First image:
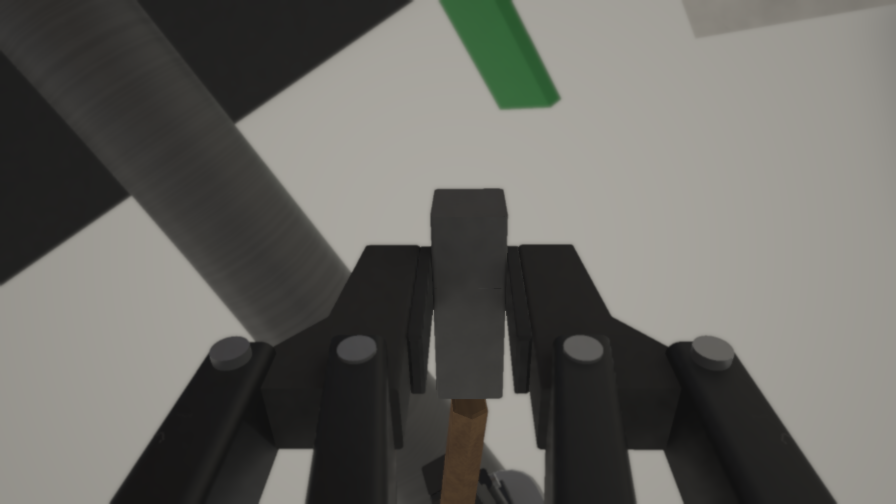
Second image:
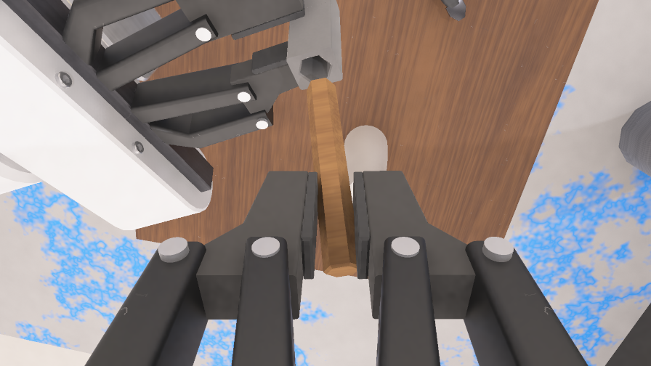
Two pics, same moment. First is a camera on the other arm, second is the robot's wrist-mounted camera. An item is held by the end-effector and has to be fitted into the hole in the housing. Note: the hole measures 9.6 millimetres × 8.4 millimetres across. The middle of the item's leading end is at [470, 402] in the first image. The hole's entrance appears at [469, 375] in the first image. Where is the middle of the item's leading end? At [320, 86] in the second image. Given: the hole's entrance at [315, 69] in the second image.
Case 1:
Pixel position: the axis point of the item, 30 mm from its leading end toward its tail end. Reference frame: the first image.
[457, 498]

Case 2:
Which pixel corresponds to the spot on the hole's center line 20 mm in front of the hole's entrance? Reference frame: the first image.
[469, 451]

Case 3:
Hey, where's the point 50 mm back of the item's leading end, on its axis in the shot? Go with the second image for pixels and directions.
[340, 254]

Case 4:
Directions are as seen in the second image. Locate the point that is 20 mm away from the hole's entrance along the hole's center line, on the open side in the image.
[314, 118]

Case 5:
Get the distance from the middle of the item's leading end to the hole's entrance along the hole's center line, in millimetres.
8.2 mm

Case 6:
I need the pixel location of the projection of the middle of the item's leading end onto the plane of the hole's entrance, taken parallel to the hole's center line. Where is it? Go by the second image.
[320, 68]

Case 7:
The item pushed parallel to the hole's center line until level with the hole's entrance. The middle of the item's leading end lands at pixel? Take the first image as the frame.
[469, 369]

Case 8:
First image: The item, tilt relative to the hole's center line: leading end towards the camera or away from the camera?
Towards

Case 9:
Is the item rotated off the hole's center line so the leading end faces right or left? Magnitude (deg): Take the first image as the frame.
Right, 6 degrees

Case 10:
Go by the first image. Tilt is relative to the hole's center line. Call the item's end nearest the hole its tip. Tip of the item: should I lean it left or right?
Left.

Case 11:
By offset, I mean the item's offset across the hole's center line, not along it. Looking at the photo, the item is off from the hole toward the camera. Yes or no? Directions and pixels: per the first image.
No

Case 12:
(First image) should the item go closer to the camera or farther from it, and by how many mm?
closer to the camera, 1.7 mm

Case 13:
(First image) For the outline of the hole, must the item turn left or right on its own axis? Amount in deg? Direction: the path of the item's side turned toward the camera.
Left, 7 degrees
